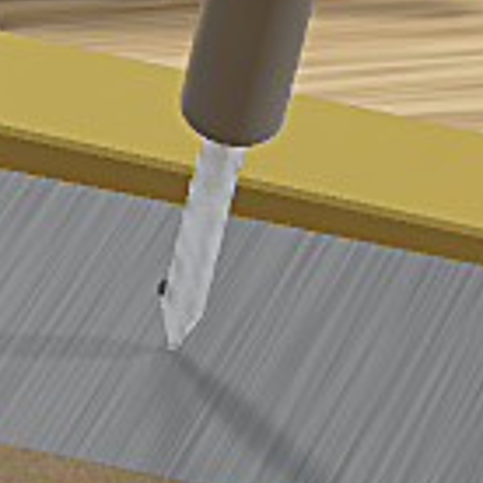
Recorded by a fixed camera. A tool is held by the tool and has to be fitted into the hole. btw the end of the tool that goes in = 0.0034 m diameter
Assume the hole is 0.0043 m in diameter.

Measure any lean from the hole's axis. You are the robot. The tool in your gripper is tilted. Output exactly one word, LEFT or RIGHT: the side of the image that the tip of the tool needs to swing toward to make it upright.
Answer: RIGHT

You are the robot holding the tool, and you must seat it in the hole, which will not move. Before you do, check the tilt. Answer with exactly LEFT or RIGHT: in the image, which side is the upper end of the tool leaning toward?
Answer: RIGHT

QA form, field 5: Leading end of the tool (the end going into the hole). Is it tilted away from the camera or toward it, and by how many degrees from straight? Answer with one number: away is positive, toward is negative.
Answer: 19°

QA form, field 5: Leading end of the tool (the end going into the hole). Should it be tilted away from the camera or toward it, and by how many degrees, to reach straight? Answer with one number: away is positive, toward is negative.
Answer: -19°

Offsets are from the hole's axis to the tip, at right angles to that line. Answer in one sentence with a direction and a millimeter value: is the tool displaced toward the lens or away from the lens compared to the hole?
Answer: It is displaced 9 mm toward the lens.

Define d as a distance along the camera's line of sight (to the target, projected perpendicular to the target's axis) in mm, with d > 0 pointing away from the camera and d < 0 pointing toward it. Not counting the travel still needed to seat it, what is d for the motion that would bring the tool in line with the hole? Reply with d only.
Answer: 9

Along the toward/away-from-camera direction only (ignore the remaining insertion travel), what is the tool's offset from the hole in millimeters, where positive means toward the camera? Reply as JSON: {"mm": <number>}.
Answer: {"mm": 9}
